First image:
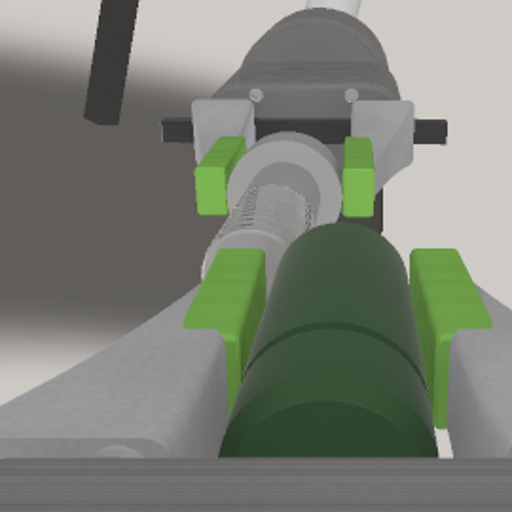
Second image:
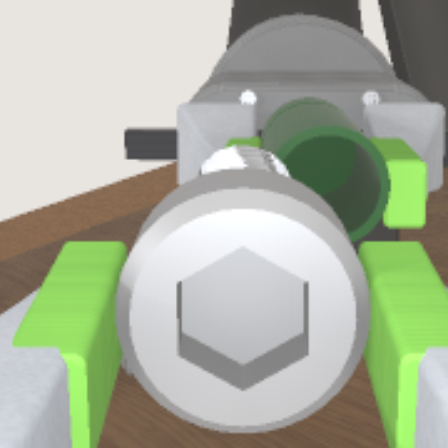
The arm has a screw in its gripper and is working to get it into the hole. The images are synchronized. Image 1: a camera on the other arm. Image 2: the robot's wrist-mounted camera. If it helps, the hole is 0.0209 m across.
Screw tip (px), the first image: (251, 278)
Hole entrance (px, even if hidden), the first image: (341, 285)
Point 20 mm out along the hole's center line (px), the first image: (344, 246)
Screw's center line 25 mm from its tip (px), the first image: (269, 232)
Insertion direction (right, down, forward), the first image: [-0.04, 0.21, -0.98]
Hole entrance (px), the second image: (328, 187)
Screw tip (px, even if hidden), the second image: (242, 192)
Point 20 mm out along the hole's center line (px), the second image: (339, 212)
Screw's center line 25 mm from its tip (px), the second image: (242, 225)
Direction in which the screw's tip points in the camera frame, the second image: [0.00, -0.14, 0.99]
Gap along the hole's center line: 0 mm
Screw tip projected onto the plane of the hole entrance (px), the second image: (242, 192)
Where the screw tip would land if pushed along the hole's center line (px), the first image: (251, 278)
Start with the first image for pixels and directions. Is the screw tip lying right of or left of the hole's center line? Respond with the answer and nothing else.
Left
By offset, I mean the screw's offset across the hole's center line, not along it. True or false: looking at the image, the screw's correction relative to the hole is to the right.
True
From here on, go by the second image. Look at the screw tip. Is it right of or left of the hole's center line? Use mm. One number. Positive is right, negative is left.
-17
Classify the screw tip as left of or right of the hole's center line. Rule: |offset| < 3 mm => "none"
Left
